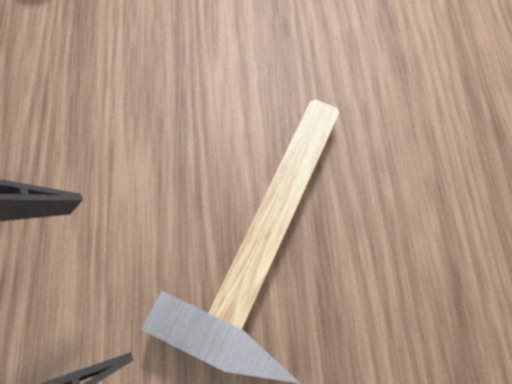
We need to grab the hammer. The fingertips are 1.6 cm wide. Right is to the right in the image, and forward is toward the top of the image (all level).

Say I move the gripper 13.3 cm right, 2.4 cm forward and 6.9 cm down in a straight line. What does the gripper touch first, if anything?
The hammer
